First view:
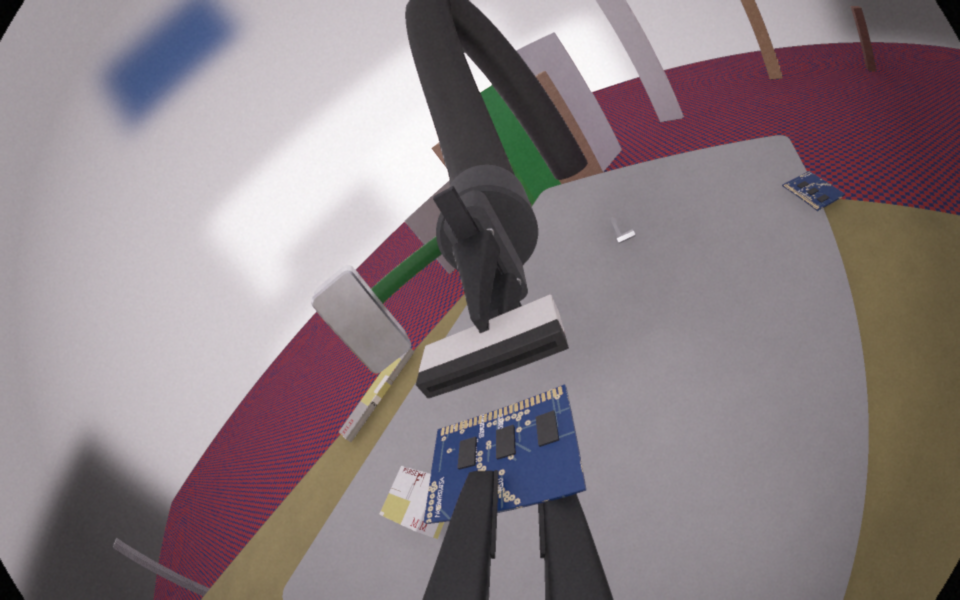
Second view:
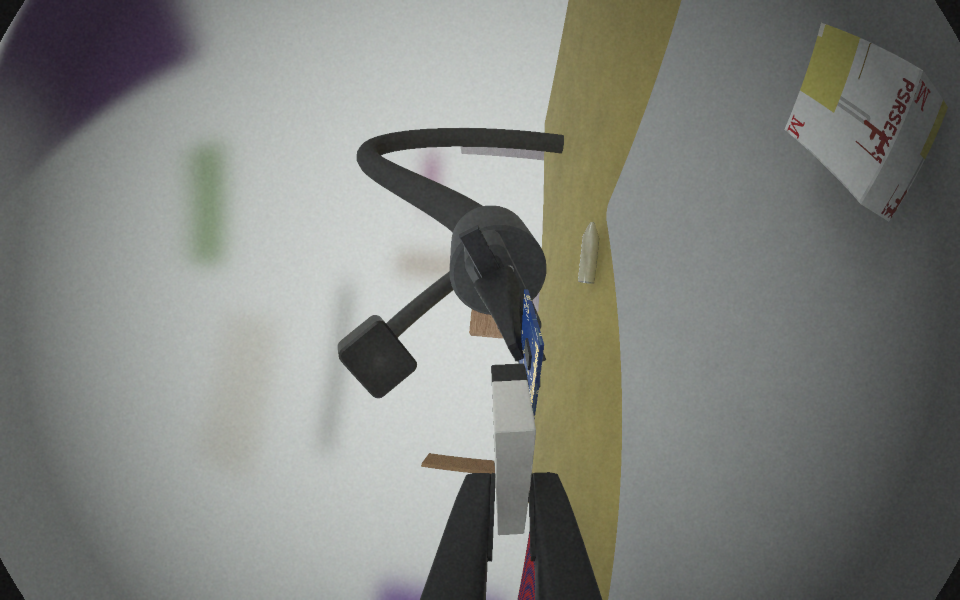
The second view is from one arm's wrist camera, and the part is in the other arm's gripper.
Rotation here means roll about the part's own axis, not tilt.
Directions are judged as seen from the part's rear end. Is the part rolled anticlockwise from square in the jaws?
Yes
